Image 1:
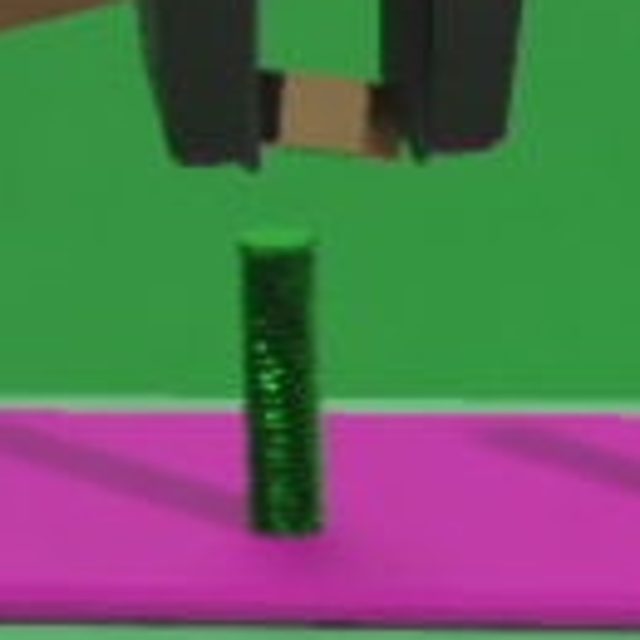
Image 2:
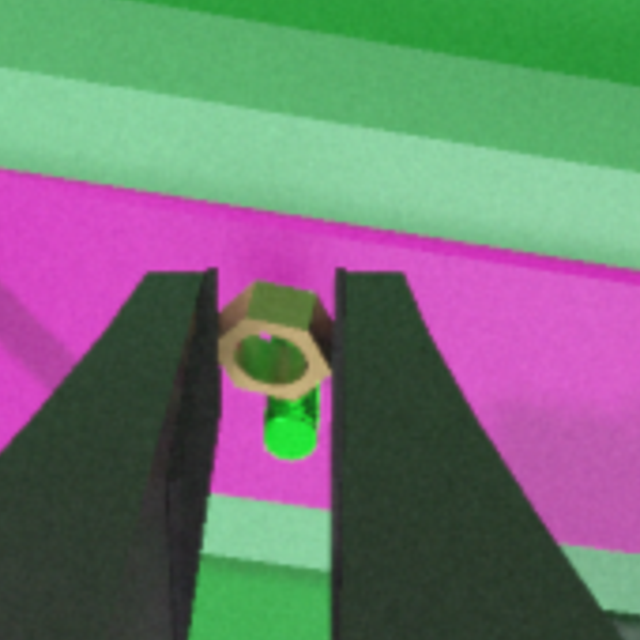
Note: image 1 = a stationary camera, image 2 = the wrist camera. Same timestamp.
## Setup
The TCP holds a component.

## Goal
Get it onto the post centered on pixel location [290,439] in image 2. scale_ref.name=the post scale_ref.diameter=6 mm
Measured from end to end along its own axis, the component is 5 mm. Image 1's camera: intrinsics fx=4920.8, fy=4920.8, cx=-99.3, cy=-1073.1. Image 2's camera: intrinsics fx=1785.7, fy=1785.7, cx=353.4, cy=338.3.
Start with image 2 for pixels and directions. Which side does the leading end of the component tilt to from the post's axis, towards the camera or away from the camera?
towards

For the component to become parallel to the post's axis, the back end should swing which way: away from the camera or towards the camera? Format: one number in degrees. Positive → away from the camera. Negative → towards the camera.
-14

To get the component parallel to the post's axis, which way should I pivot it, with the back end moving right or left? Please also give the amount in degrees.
8 degrees right

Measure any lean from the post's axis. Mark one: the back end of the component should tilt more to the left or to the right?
right

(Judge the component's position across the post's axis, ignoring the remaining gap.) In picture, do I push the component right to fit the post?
Yes

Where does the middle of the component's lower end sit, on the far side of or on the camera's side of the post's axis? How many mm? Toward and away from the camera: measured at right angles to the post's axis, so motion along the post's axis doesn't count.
23 mm to the camera's side

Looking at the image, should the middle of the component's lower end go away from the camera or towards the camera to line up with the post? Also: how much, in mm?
23 mm away
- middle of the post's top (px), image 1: (276, 236)
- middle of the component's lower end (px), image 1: (319, 152)
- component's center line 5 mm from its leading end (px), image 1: (326, 77)
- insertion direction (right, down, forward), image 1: [0.03, 1.00, 0.02]
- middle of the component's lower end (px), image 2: (281, 319)
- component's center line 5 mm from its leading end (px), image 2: (270, 359)
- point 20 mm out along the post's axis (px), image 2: (283, 568)
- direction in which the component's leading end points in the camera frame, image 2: [0.16, -0.73, 0.67]
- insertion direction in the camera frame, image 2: [0.00, -0.56, 0.83]
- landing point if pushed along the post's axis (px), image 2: (286, 248)
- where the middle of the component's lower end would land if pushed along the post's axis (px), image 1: (324, 333)
